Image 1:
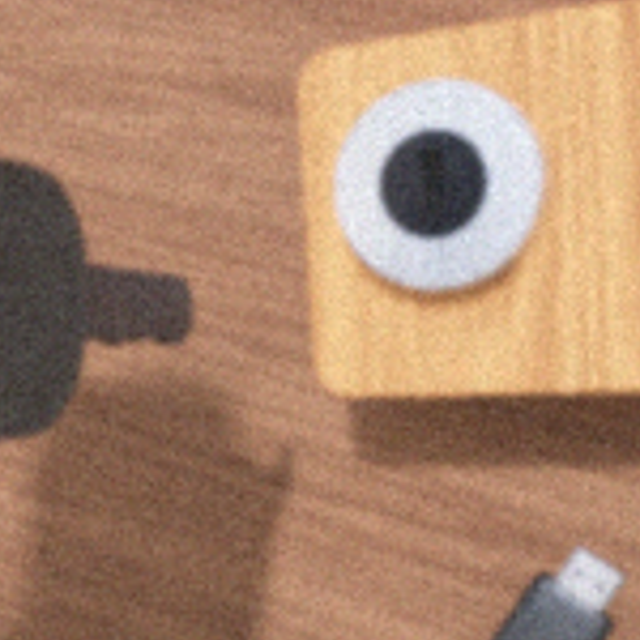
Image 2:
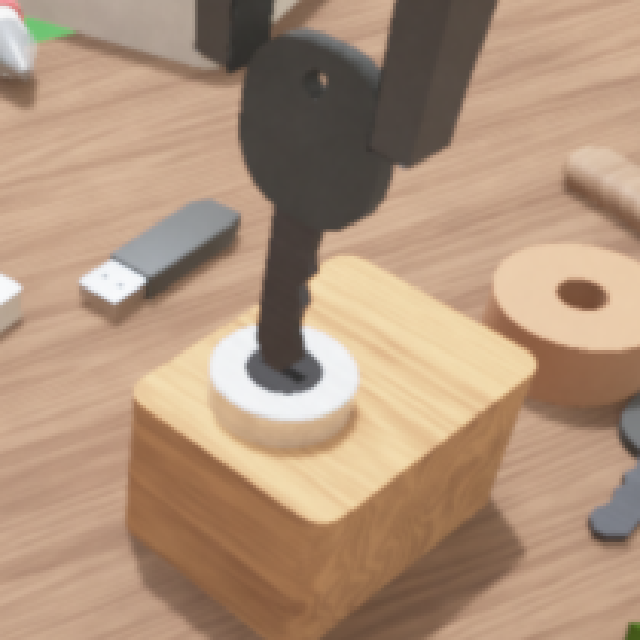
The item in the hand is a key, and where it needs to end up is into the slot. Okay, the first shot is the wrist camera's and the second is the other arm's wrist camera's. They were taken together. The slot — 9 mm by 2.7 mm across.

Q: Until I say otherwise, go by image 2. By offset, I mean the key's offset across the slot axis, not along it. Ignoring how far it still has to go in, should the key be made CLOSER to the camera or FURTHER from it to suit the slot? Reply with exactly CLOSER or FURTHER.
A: FURTHER
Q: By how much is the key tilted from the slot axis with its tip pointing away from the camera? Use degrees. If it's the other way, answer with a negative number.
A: -3
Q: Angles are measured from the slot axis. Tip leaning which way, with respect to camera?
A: Toward the camera.
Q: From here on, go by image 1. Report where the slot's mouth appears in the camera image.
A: (432, 183)
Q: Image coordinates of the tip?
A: (186, 312)
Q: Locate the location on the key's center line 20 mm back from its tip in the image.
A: (108, 307)
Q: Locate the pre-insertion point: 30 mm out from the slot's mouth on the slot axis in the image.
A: (356, 160)
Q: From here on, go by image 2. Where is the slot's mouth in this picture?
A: (284, 368)
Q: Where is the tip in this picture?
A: (276, 365)
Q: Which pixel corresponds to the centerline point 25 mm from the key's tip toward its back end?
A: (299, 228)
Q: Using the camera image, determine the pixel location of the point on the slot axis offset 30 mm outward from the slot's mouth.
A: (308, 234)
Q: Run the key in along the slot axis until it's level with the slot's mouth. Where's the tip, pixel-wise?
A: (257, 474)
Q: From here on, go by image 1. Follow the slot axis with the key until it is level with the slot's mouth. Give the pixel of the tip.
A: (266, 311)
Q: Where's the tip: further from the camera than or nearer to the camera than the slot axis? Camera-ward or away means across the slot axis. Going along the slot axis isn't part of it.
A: Further
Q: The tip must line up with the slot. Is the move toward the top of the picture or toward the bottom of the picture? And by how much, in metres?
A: 0.0195 m up
